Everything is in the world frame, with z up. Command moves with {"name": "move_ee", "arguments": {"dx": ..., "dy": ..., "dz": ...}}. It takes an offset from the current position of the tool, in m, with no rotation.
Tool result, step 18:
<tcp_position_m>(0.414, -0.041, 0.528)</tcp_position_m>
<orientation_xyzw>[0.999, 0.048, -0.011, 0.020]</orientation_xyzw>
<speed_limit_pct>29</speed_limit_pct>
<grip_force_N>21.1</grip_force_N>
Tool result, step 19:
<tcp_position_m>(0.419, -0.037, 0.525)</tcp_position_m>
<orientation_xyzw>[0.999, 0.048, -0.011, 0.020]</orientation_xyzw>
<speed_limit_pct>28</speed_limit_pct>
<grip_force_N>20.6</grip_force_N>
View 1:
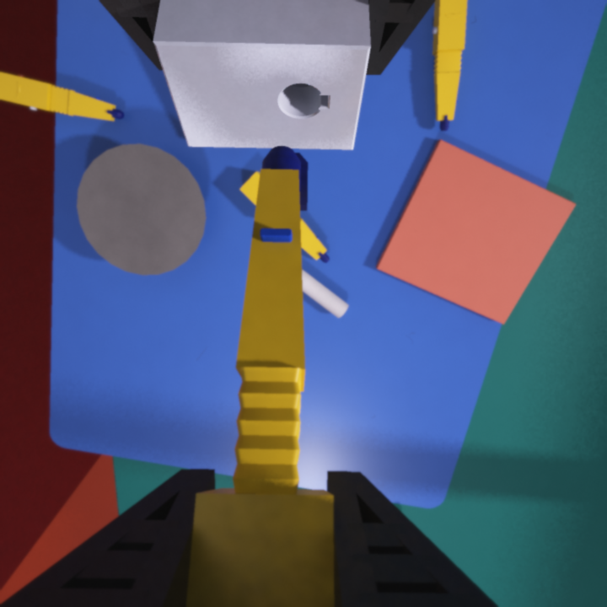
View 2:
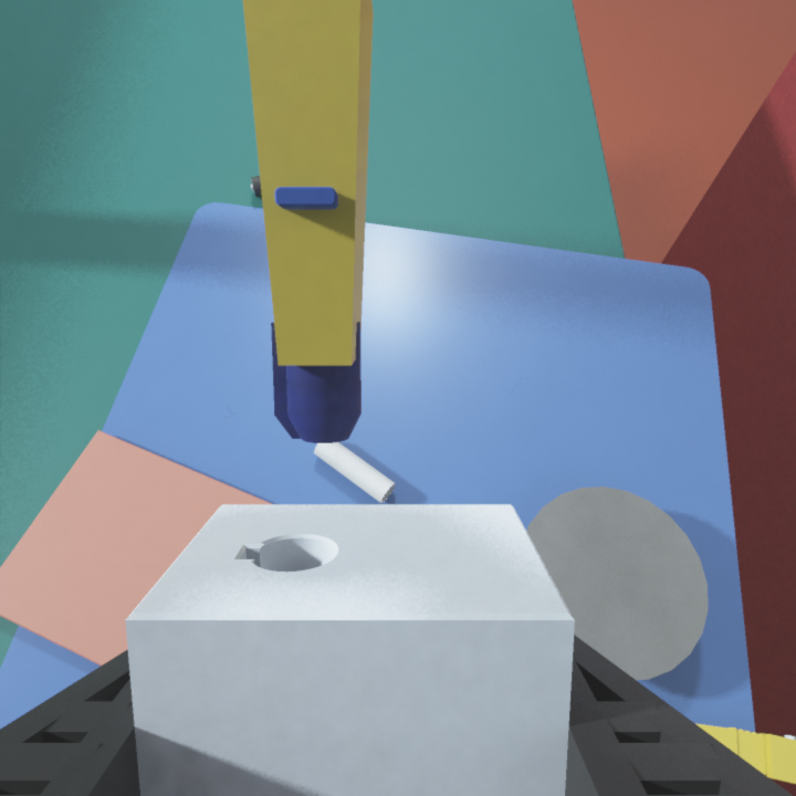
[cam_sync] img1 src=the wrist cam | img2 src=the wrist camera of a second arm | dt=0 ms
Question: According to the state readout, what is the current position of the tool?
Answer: (0.419, -0.037, 0.525)
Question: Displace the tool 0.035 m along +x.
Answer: {"name": "move_ee", "arguments": {"dx": 0.035, "dy": 0.000, "dz": 0.000}}
